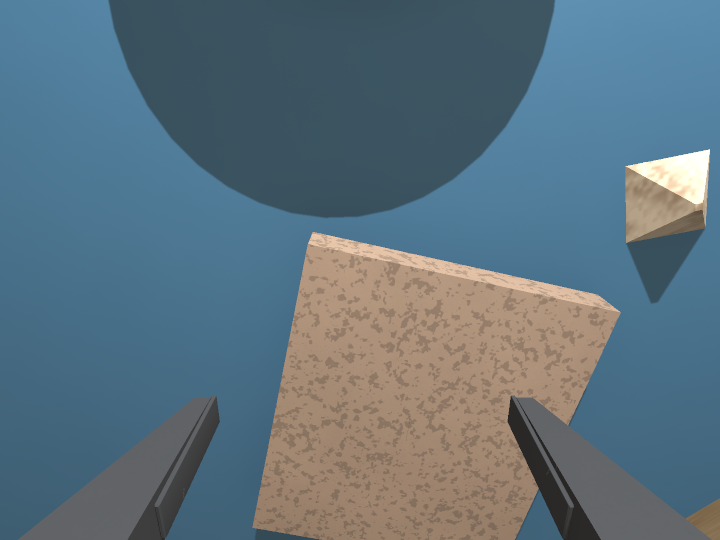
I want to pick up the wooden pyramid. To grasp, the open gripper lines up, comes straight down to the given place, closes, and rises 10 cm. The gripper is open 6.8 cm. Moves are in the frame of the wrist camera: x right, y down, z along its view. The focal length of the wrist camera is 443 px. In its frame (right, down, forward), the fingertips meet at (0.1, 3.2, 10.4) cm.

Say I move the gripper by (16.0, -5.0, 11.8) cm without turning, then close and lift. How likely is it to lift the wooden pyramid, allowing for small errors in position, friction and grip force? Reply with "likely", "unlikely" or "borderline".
unlikely
